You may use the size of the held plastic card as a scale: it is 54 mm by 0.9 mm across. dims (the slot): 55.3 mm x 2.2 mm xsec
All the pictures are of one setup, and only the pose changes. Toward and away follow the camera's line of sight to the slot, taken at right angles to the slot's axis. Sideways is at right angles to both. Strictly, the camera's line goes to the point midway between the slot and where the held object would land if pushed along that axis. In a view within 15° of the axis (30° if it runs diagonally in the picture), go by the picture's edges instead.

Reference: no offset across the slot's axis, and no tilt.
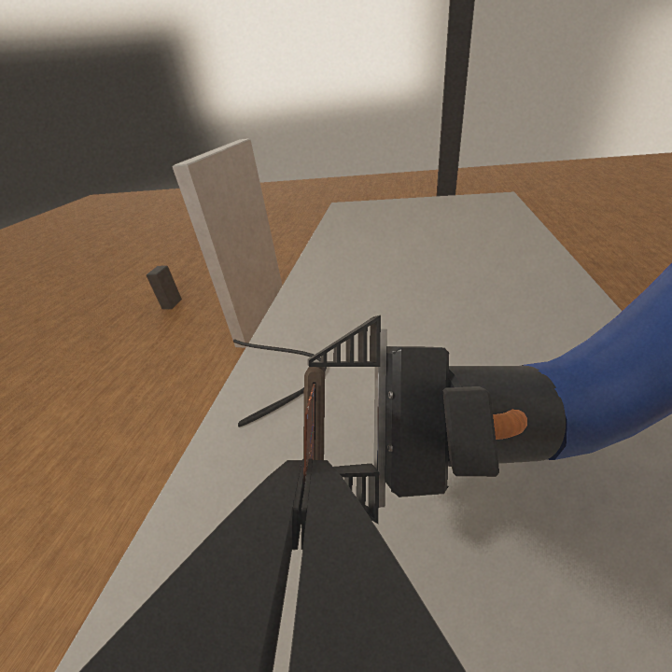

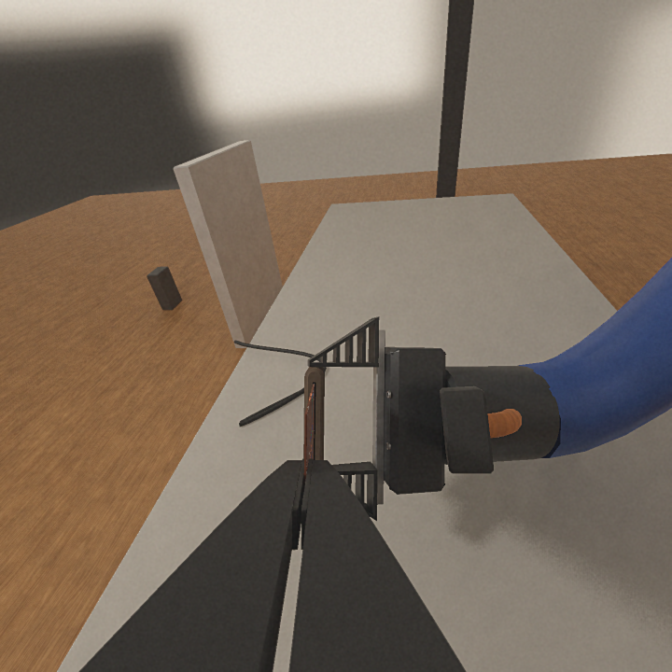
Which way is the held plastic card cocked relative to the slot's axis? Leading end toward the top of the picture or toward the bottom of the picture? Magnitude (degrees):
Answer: 0°

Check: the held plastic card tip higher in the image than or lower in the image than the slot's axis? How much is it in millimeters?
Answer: 0.4 mm higher

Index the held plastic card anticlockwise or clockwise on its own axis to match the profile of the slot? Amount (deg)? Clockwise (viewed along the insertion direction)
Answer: 0°

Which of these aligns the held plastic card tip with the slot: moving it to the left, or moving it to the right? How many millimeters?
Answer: 0.0 mm
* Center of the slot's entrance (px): (313, 425)

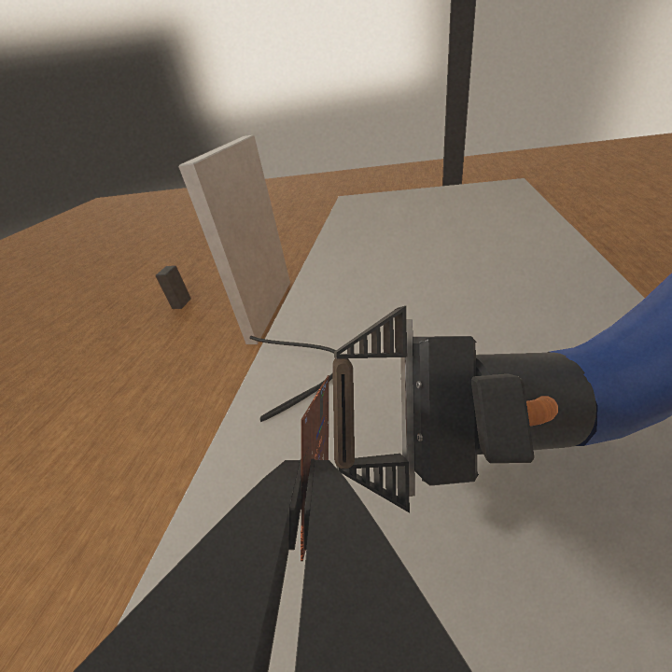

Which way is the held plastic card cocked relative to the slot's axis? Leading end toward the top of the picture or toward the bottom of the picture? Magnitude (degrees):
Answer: 4° up

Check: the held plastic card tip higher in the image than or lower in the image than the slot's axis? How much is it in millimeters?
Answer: 0.9 mm higher

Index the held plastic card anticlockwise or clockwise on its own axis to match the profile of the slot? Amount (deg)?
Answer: 2° anticlockwise

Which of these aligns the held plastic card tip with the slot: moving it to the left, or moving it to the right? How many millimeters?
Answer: 9.7 mm right
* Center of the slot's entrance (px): (343, 418)

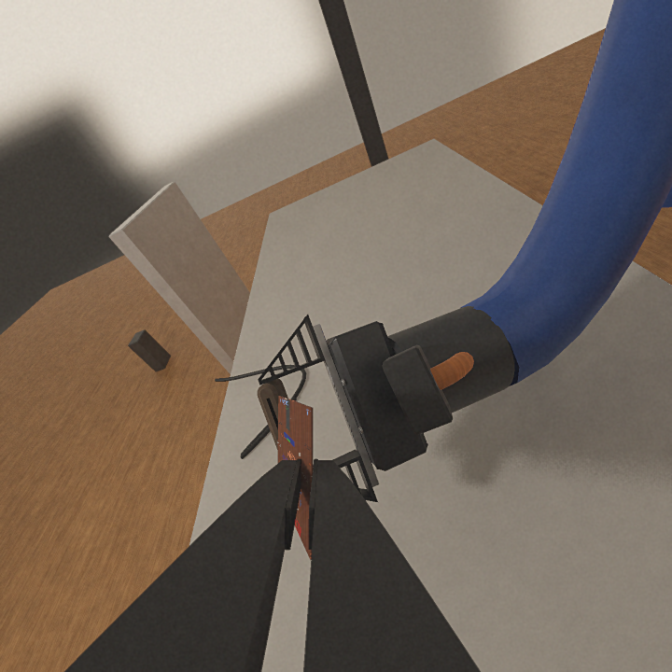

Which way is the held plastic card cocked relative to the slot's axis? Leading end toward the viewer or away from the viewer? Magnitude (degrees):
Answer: 12° away

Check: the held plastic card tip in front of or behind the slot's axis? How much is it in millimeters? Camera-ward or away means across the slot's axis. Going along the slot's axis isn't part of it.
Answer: 1.9 mm in front

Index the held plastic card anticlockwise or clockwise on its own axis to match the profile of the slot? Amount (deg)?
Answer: 21° anticlockwise

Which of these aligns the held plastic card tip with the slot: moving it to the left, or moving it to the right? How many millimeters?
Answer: 1.8 mm right
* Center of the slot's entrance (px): (282, 438)

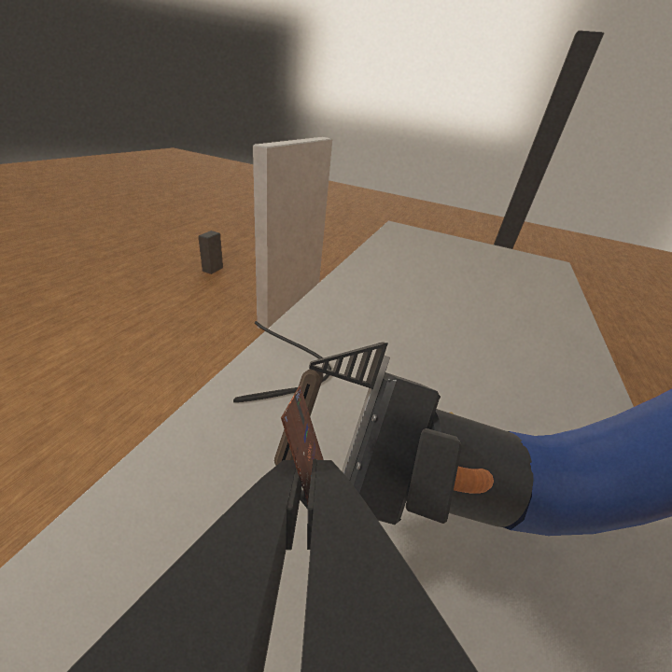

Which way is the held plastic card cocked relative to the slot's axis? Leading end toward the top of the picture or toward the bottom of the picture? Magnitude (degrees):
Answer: 1° up

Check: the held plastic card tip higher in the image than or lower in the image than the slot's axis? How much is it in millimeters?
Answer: 1.4 mm higher

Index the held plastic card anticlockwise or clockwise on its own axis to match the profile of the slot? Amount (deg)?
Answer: 36° clockwise

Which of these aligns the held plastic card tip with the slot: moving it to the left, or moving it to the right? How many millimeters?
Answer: 13.1 mm left
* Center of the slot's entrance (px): (295, 423)

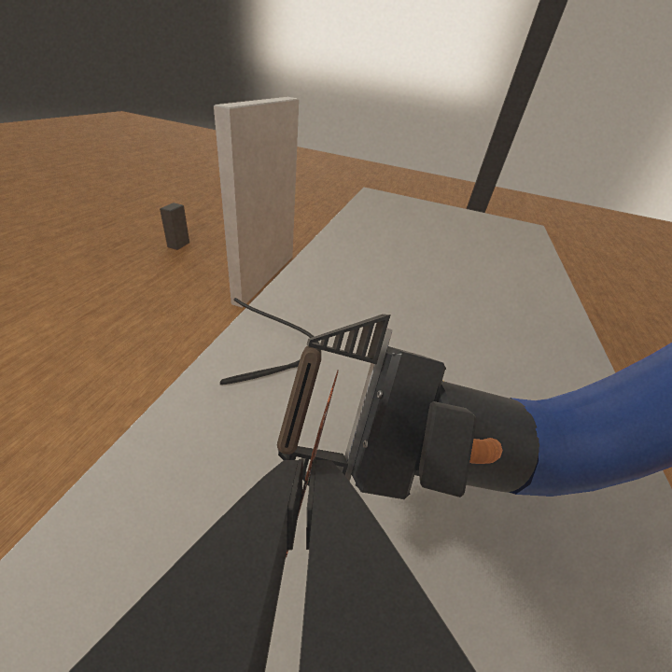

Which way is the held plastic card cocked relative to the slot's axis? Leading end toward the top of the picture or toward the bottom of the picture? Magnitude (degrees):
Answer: 5° up

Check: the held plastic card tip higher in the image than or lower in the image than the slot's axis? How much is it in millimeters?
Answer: 2.5 mm lower

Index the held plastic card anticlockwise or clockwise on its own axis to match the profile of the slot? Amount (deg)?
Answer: 1° clockwise

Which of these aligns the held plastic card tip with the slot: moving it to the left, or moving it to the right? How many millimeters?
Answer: 18.1 mm left
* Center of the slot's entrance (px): (297, 405)

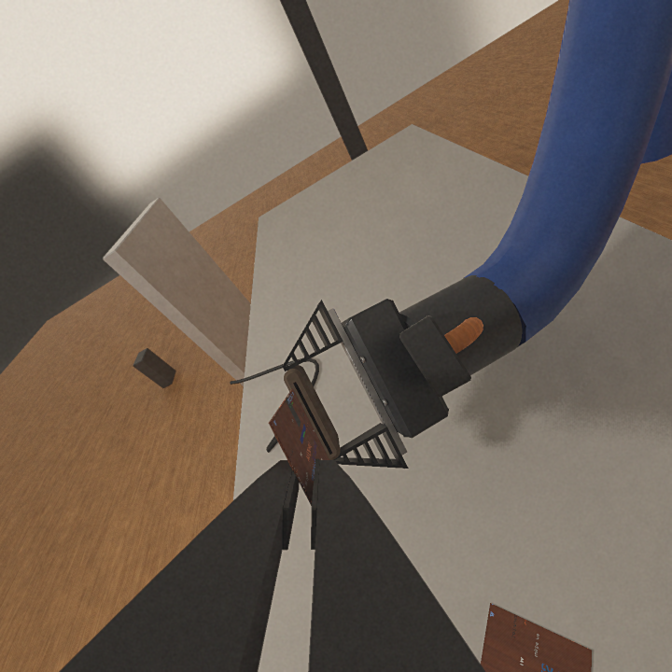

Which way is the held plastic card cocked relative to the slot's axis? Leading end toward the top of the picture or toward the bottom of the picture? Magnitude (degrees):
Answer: 0°

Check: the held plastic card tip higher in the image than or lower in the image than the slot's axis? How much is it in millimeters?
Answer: 0.3 mm lower

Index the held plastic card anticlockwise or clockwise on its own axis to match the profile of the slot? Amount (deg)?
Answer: 0°

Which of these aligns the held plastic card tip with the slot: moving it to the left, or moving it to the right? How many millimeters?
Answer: 0.5 mm left
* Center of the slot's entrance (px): (313, 418)

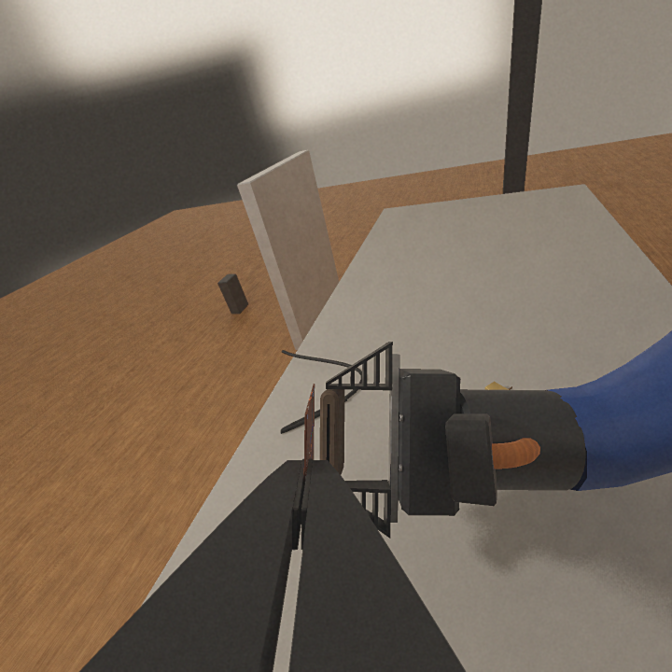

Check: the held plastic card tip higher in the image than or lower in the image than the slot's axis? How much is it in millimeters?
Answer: 17.8 mm higher

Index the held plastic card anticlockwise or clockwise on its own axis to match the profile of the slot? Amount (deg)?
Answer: 0°

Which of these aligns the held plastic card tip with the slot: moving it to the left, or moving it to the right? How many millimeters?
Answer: 4.7 mm right
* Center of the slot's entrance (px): (328, 444)
